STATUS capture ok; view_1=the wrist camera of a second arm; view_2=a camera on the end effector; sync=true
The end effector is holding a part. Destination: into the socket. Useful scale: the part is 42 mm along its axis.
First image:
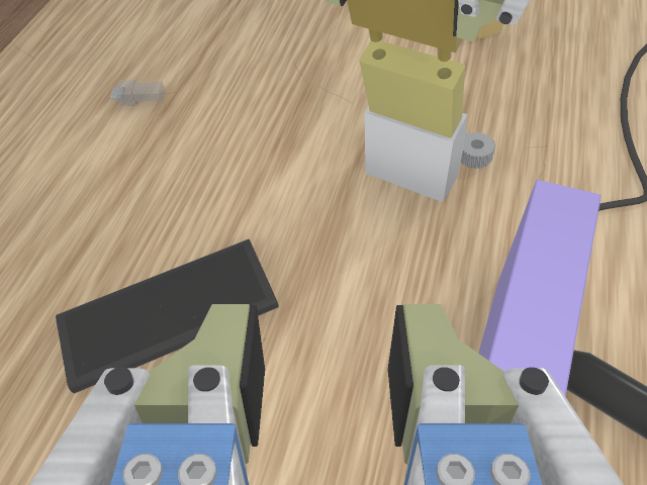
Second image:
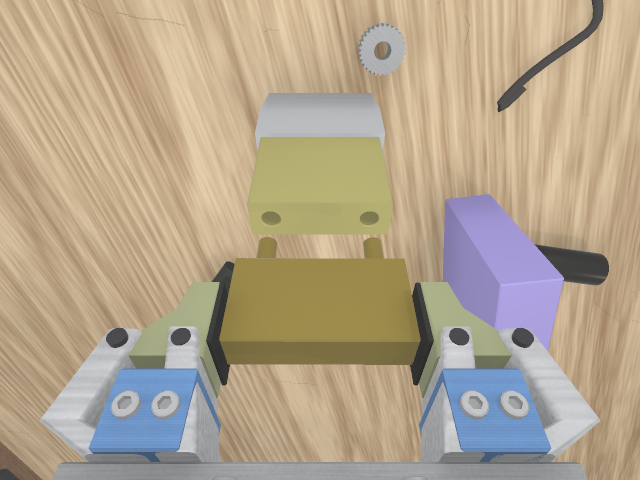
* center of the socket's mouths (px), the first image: [411, 63]
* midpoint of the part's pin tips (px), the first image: [409, 47]
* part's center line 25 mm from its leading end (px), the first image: [406, 8]
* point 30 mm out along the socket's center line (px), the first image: [407, 19]
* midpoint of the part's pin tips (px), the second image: [320, 242]
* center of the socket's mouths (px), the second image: [320, 219]
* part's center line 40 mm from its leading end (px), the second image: [319, 346]
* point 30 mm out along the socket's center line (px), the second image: [320, 283]
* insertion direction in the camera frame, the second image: [0.00, -0.71, 0.70]
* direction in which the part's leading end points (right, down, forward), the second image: [0.00, -0.71, 0.70]
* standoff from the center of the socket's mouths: 12 mm
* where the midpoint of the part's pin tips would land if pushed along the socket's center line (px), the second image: [320, 219]
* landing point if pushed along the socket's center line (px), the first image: [411, 63]
